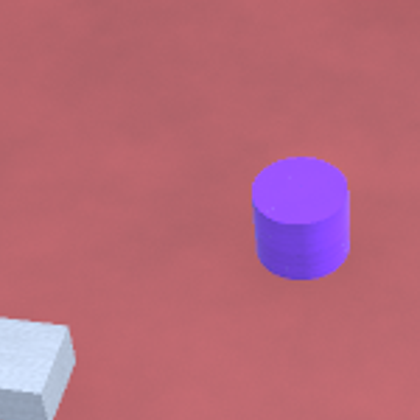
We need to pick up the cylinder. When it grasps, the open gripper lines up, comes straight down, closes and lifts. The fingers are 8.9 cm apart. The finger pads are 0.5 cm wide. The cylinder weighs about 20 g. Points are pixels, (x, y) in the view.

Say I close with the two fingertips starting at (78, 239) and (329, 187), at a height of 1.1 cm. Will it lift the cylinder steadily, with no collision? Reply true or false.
false
